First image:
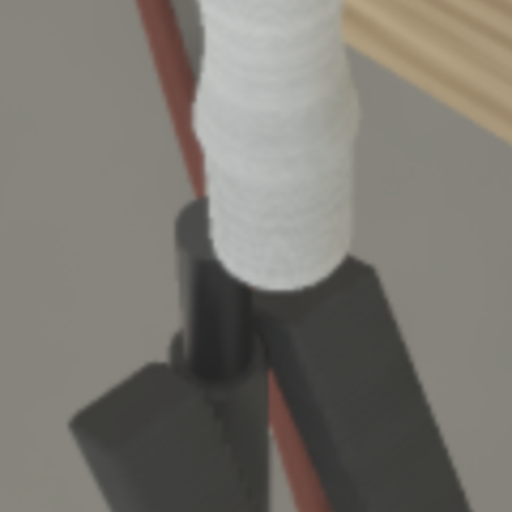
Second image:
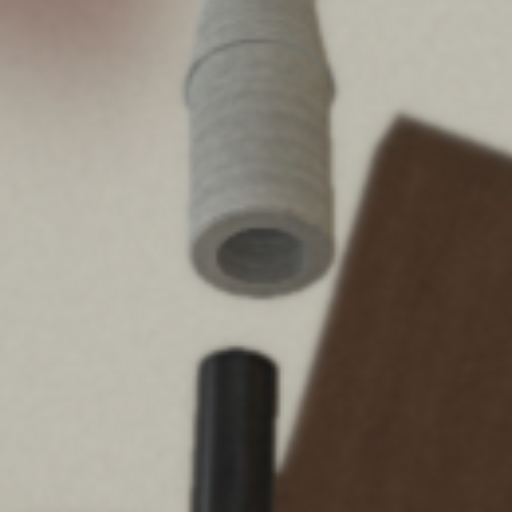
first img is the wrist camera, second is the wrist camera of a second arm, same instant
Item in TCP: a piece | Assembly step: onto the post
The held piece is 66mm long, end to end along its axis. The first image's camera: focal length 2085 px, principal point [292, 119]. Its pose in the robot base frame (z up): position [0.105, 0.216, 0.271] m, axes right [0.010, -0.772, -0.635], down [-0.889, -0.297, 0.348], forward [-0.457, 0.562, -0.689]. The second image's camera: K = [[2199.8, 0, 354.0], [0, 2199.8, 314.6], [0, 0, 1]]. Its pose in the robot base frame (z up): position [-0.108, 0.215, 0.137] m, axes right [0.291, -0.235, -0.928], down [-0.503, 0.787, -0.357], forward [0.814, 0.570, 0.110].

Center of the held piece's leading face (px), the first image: [281, 231]
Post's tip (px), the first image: [212, 227]
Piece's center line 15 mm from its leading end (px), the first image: [277, 123]
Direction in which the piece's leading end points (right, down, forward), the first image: [0.02, 0.56, 0.83]
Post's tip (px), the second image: [237, 371]
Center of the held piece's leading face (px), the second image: [261, 256]
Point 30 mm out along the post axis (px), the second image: [249, 74]
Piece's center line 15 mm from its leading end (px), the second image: [259, 103]
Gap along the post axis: 5.6 mm
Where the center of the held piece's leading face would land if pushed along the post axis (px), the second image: [259, 318]
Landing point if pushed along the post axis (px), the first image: [281, 269]
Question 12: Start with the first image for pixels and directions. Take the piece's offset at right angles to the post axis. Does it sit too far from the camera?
No.
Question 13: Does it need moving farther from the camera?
Yes.
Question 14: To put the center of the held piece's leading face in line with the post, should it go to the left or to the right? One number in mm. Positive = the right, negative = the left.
-5.5
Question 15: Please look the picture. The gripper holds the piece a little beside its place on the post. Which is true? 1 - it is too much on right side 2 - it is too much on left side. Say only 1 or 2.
1
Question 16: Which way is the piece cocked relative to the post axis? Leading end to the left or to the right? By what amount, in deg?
1° right
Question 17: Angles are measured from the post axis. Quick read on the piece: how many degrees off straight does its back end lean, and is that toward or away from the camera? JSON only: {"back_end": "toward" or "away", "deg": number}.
{"back_end": "toward", "deg": 2}
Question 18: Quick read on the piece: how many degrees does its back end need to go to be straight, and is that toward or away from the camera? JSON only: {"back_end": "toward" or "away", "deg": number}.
{"back_end": "away", "deg": 2}
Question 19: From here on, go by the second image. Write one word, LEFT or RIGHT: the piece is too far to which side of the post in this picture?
RIGHT
